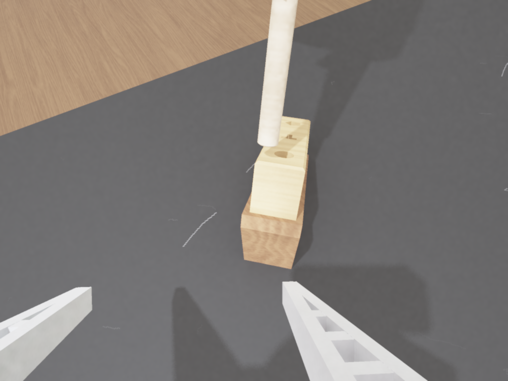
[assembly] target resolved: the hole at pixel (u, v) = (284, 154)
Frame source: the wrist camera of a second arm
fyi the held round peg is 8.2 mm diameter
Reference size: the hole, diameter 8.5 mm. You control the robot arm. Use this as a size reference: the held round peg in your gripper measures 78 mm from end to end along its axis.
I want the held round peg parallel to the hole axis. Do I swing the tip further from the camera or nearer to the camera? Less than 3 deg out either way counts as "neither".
neither

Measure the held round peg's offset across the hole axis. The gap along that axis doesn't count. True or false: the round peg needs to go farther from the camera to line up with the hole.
True

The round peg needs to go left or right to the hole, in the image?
Right

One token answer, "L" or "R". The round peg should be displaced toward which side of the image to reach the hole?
R
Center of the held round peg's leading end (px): (267, 143)
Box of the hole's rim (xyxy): [274, 151, 293, 158]
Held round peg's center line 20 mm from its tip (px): (274, 91)
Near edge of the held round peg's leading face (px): (267, 146)
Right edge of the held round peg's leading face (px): (276, 145)
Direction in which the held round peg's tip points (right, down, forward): [-0.09, 0.88, 0.46]
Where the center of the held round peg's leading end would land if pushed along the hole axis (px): (265, 160)
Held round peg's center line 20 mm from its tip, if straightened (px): (274, 91)
